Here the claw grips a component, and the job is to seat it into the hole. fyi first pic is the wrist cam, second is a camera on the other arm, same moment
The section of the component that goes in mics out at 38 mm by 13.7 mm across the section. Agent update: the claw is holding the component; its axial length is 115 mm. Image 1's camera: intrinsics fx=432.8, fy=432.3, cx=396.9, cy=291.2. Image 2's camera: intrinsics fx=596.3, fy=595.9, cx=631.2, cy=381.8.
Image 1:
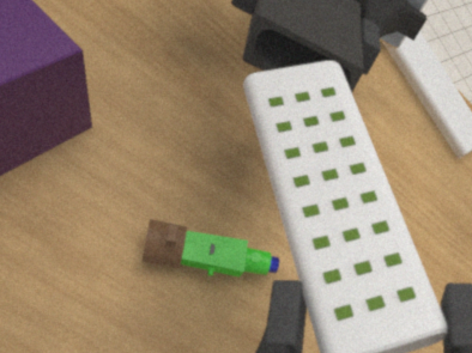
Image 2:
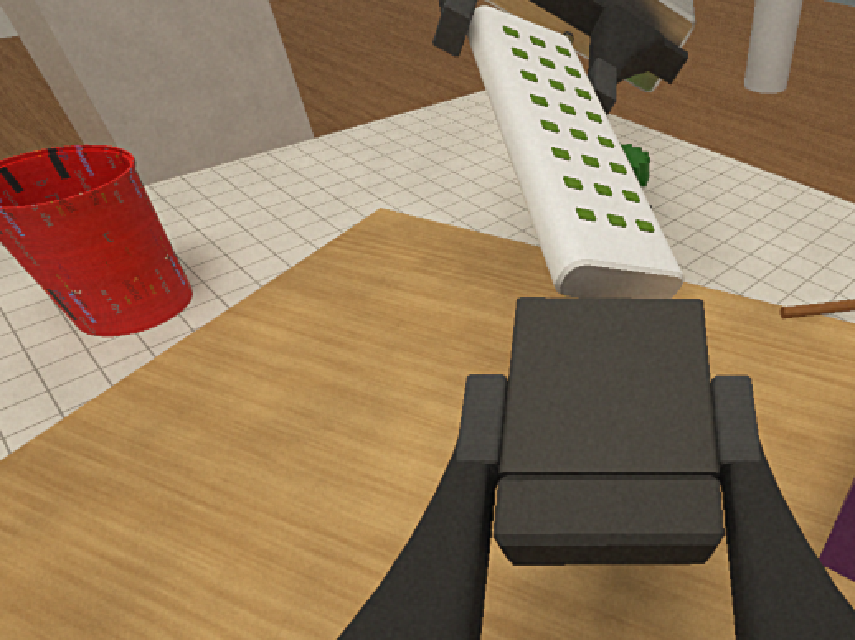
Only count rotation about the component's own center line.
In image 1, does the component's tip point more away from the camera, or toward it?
away
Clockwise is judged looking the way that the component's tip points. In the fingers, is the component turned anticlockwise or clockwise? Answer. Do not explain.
clockwise
